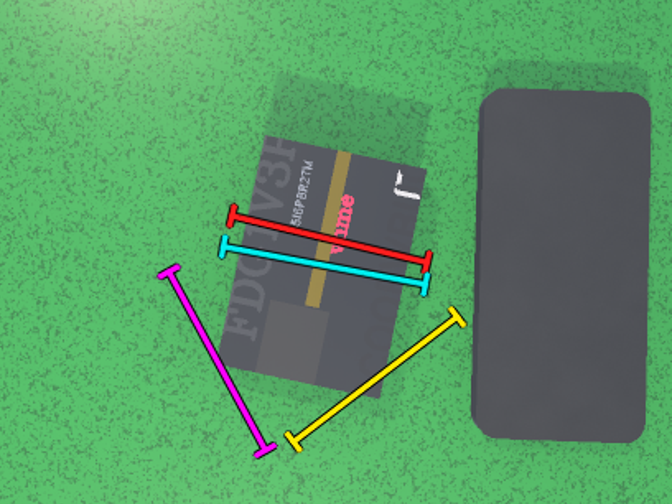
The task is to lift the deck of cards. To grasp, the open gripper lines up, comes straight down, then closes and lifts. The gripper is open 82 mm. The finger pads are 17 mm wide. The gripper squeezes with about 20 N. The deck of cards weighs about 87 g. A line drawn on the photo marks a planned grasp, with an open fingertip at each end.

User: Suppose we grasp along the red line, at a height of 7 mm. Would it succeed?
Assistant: Yes
